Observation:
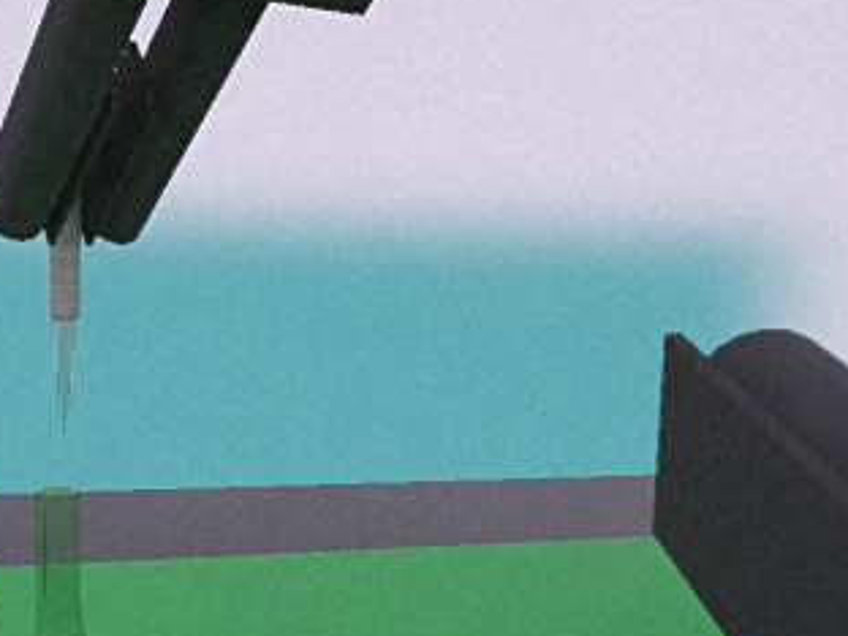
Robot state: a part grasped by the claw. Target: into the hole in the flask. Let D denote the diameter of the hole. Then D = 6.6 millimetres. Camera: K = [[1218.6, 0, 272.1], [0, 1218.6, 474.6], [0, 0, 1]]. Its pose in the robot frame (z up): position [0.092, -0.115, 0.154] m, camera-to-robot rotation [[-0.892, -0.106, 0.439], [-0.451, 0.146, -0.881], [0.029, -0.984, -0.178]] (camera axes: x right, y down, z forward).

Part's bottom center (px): [63, 431]
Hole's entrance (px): [58, 490]
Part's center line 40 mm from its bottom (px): [64, 241]
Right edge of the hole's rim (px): [73, 490]
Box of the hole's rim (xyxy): [43, 487, 73, 493]
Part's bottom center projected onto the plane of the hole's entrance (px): [63, 493]
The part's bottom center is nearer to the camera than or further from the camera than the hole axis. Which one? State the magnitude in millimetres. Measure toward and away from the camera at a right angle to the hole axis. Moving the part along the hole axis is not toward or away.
Unclear from this view: probably between 14.0 mm nearer and 1.0 mm nearer. I'd look again from closer, or from another side.
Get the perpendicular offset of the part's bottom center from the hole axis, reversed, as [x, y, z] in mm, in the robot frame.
[3.2, -2.4, 0.0]
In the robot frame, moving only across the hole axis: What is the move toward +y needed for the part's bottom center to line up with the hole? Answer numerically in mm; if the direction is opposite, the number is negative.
-2.4
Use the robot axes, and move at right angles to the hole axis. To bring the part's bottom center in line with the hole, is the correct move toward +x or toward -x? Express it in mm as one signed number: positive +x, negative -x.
3.2
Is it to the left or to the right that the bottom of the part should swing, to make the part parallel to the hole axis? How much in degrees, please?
0 degrees
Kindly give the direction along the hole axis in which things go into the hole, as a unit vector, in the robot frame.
[0.00, 0.00, -1.00]
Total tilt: 4 degrees
